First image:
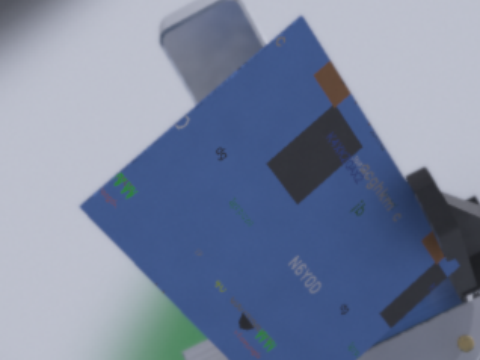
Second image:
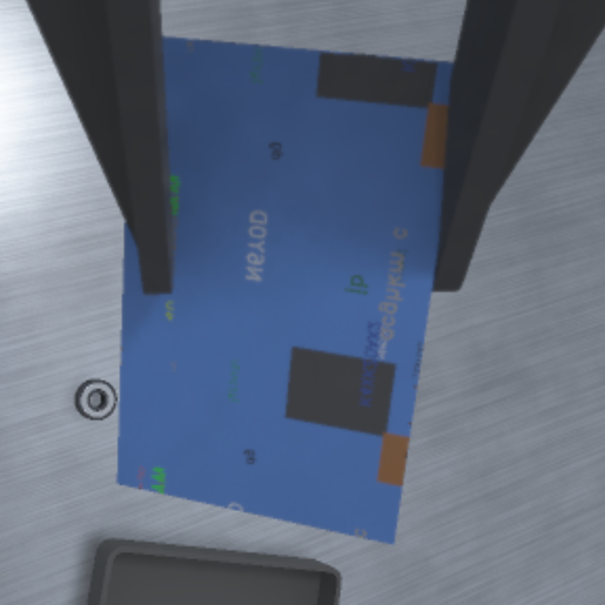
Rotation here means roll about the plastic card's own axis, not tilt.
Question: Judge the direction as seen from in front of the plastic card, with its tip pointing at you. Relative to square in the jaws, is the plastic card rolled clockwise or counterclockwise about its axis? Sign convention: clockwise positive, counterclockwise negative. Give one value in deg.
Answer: -17
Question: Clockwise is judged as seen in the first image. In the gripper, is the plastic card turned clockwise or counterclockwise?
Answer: counterclockwise
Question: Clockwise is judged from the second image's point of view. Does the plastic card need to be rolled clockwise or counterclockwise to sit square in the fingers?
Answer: counterclockwise
